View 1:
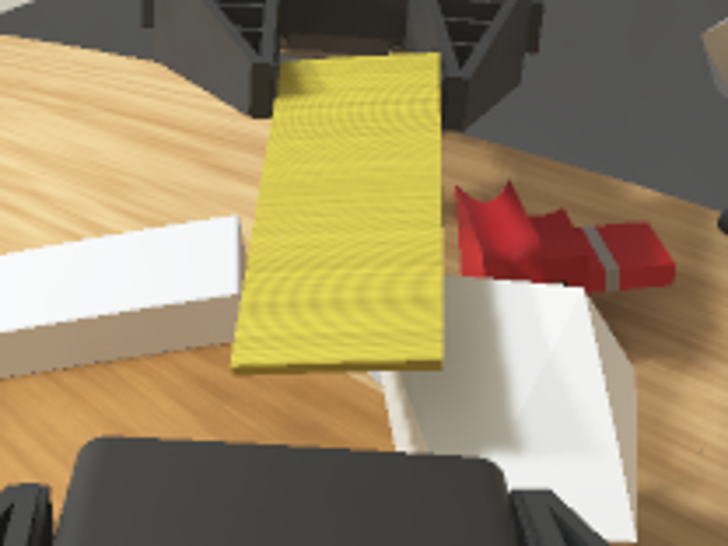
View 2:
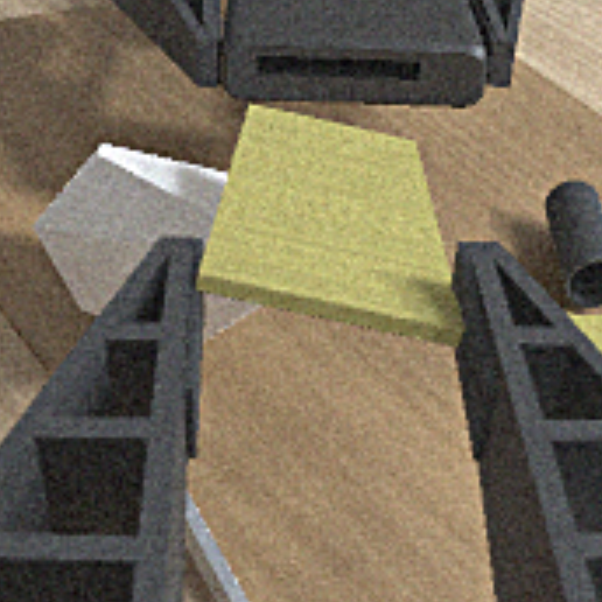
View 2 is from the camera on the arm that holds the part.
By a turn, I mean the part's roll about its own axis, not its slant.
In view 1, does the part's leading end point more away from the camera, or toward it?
Toward
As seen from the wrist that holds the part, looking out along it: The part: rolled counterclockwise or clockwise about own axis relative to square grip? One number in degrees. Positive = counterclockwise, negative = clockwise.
-11
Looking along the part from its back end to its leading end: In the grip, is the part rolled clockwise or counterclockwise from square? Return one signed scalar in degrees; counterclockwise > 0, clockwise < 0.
-11
